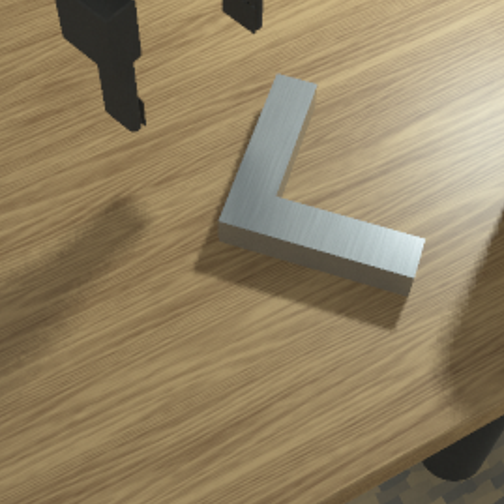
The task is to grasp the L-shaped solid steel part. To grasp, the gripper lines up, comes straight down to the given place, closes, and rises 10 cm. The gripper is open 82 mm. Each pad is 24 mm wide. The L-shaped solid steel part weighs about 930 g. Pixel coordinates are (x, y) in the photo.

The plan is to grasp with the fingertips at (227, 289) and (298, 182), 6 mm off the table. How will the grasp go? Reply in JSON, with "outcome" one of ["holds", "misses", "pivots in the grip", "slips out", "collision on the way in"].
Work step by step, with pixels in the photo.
Way in: a finger hits the L-shaped solid steel part at (282, 156).
Answer: {"outcome": "collision on the way in"}
